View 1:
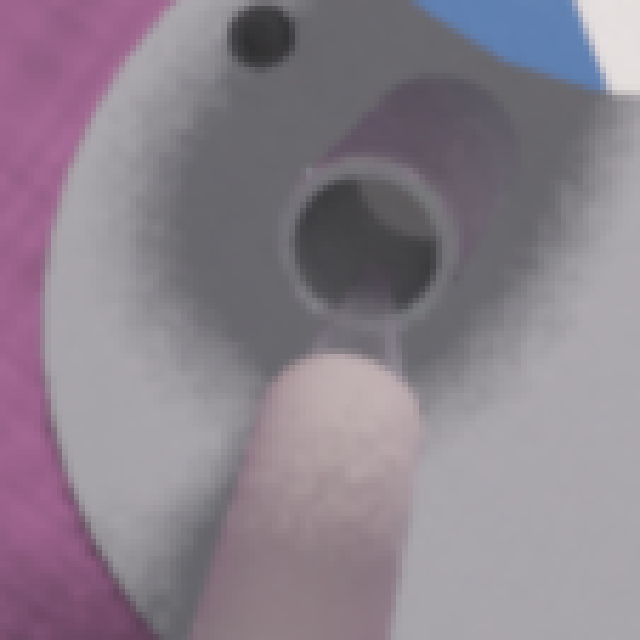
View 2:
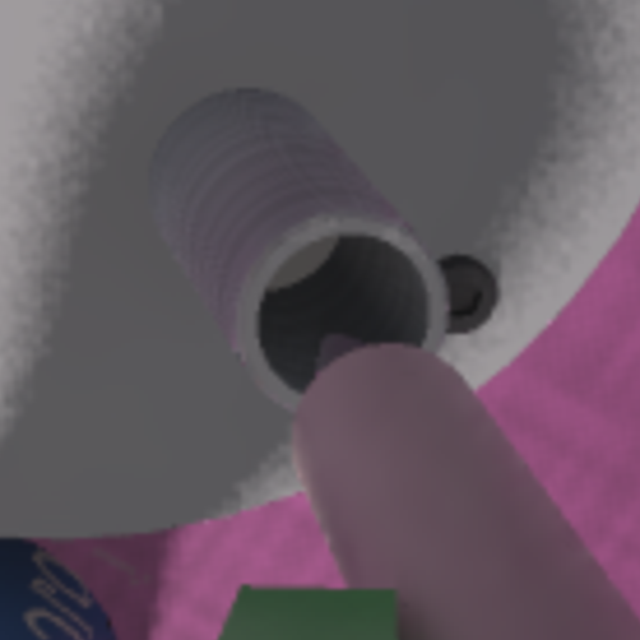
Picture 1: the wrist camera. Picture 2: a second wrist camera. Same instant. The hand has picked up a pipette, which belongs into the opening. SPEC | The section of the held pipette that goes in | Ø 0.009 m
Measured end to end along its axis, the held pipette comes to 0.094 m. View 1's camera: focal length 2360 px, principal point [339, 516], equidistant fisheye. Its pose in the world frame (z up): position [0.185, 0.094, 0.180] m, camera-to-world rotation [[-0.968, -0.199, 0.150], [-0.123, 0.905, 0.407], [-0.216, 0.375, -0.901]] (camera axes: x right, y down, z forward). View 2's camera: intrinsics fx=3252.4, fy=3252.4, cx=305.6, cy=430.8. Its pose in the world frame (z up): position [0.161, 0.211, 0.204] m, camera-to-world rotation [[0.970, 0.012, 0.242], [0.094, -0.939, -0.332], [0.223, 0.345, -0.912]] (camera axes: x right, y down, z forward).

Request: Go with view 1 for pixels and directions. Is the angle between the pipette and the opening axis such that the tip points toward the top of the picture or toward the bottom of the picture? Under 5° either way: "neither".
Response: Up

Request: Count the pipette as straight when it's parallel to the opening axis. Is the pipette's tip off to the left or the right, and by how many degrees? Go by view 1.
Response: The left, 6°

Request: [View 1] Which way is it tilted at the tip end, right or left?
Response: left
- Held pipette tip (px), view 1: [375, 273]
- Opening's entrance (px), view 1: [365, 248]
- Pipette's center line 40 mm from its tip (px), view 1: [312, 546]
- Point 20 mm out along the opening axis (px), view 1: [305, 325]
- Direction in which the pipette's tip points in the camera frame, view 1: [0.11, -0.50, 0.86]
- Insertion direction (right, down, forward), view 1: [0.22, -0.38, 0.90]
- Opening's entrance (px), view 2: [344, 318]
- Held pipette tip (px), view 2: [335, 347]
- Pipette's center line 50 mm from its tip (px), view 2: [457, 560]
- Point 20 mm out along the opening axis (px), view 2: [422, 424]
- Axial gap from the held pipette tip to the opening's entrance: 5.8 mm
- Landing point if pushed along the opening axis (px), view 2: [314, 318]
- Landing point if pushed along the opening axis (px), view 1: [391, 252]
